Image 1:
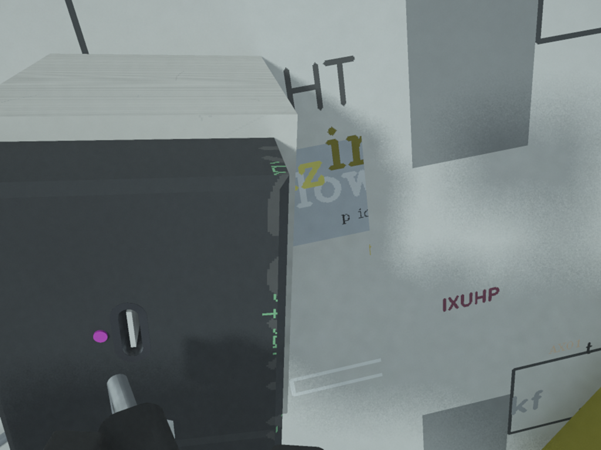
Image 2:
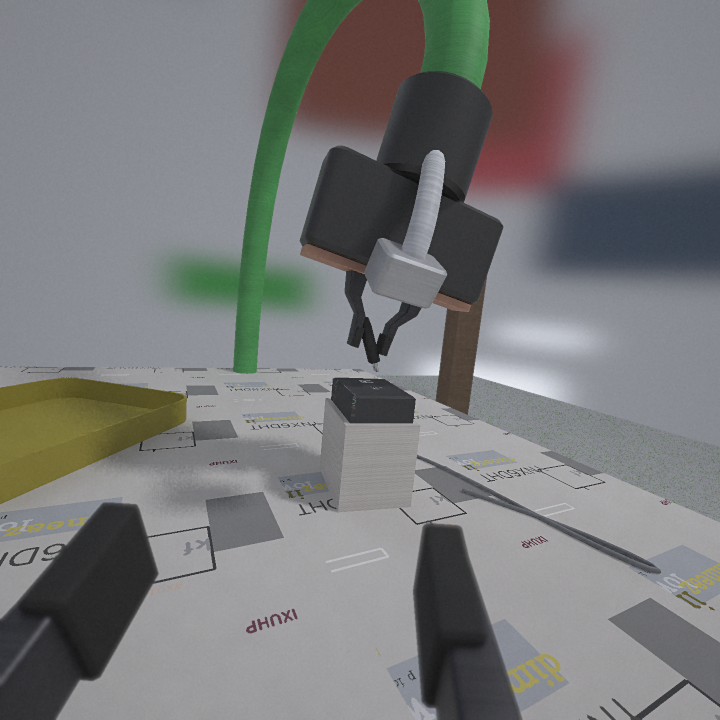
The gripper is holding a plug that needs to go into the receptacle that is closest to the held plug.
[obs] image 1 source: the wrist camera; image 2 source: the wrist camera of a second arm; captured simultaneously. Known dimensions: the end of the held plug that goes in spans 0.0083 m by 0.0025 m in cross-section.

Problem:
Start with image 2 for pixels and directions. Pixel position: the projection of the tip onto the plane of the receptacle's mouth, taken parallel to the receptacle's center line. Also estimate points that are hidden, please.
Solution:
x=374, y=388
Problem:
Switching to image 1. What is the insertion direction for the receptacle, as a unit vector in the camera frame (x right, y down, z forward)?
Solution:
[-0.17, -0.45, 0.88]
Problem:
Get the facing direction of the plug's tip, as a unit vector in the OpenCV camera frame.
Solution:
[-0.49, -0.43, 0.76]
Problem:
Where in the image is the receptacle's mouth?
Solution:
x=130, y=333
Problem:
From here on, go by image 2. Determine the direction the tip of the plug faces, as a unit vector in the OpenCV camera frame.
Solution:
[0.24, 0.95, 0.21]
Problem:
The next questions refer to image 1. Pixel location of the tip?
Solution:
x=119, y=397
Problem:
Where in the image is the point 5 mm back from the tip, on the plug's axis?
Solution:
x=128, y=425
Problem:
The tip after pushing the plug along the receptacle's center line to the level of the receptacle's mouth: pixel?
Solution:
x=131, y=334
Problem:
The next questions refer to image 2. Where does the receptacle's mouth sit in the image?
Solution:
x=375, y=388
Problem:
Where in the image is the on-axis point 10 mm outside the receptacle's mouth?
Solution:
x=376, y=374
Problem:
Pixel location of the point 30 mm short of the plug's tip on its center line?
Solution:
x=366, y=331
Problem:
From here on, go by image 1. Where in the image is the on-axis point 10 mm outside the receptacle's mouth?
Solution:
x=121, y=380
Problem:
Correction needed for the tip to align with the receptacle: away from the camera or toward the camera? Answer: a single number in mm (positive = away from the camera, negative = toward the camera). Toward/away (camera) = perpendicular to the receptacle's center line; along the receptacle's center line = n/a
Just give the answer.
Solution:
-0.2
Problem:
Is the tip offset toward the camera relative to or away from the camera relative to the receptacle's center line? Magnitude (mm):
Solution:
away, 0.2 mm
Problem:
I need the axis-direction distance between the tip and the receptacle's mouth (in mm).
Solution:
12.9 mm
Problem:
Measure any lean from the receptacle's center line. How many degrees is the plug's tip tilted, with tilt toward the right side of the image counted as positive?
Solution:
-19.6°
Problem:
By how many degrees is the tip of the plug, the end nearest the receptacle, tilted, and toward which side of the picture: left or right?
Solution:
19.6° to the left
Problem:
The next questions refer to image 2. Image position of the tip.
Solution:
x=376, y=370
